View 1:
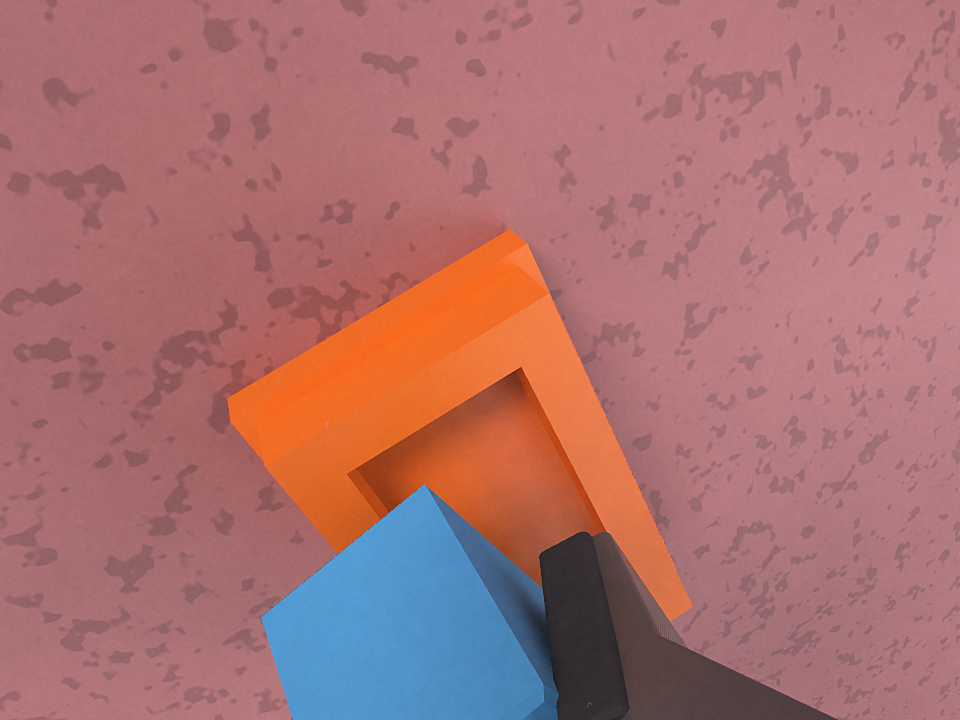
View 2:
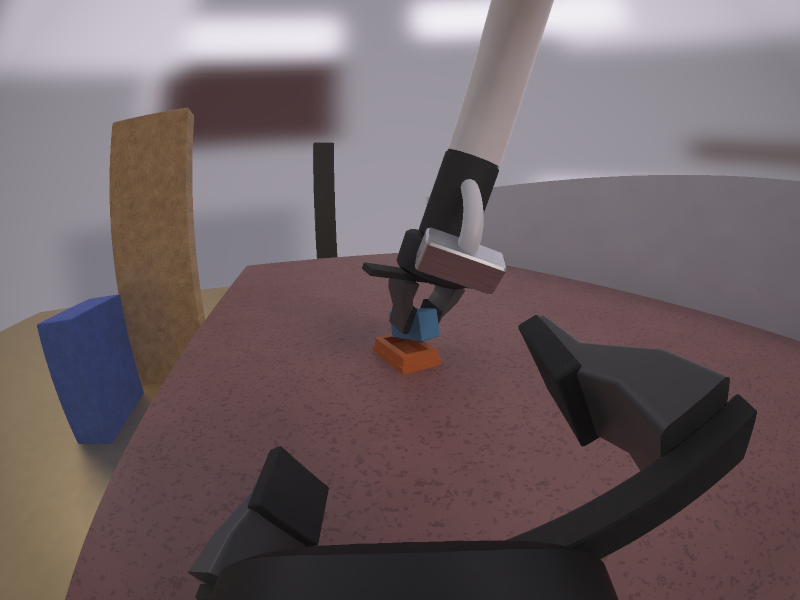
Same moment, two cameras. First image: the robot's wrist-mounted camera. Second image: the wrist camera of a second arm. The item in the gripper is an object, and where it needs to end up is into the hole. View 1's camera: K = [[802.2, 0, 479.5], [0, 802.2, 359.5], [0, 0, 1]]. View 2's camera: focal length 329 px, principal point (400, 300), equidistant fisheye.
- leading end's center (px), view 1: (449, 620)
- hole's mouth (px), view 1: (515, 548)
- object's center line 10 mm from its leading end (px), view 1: (486, 689)
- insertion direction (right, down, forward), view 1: [-0.33, -0.44, 0.83]
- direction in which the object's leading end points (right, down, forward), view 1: [-0.44, -0.54, 0.72]
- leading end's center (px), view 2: (415, 336)
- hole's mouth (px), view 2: (404, 343)
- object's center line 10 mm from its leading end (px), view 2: (413, 326)
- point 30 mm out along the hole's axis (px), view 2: (404, 312)
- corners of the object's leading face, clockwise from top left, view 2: (393, 337), (409, 332), (438, 336), (422, 341)
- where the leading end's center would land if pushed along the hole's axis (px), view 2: (415, 341)
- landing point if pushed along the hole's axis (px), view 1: (439, 595)
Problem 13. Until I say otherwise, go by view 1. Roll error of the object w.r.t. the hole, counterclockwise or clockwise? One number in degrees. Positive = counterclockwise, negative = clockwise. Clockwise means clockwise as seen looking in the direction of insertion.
9
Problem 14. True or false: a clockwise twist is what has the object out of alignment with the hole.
False
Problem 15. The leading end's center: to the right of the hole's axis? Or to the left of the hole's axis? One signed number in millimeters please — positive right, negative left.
-11.2
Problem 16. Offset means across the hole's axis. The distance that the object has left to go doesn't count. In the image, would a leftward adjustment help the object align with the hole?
No
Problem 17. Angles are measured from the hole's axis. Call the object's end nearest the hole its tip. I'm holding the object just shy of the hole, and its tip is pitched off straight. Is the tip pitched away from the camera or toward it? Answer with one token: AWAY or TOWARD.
TOWARD
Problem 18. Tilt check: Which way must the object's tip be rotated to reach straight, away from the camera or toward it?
The tip must be rotated 10° away from the camera.
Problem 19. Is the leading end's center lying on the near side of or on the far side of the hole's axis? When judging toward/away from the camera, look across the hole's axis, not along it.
far side
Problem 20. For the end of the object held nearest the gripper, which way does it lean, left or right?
right
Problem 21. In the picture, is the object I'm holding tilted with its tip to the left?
Yes
